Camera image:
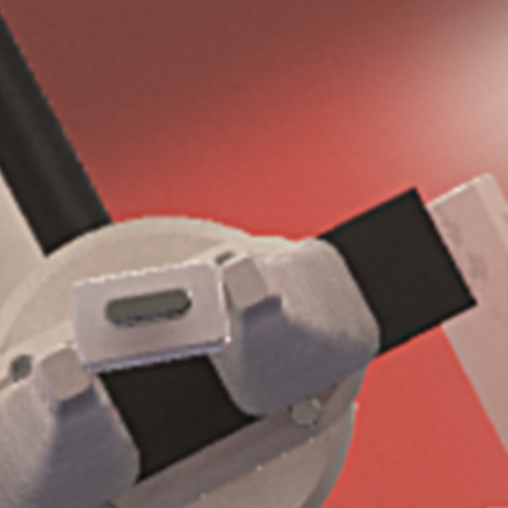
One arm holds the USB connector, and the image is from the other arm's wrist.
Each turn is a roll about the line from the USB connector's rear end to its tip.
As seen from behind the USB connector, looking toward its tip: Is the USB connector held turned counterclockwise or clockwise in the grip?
counterclockwise
